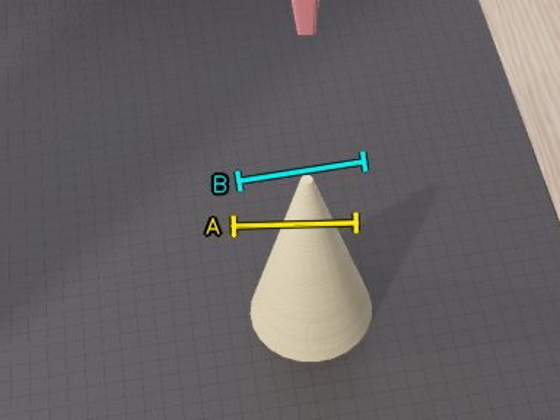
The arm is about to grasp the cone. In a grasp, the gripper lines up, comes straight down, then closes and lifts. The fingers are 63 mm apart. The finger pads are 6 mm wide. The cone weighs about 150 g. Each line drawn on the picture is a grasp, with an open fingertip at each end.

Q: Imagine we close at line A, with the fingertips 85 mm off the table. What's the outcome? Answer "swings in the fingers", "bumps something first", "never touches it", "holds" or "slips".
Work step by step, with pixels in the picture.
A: Open fingertips: (233, 226) and (356, 222)
Way in: clear.
The fingers overlap it by 32 mm from their tips.
Width at the pads: 23 mm
Once gripped, the pads press on it about 15° from head-on.
Weight: about 150 g
Center of mass: (310, 278), 3 mm horizontally from the middle of where it's gripped
The pads can hold that.
Answer: holds
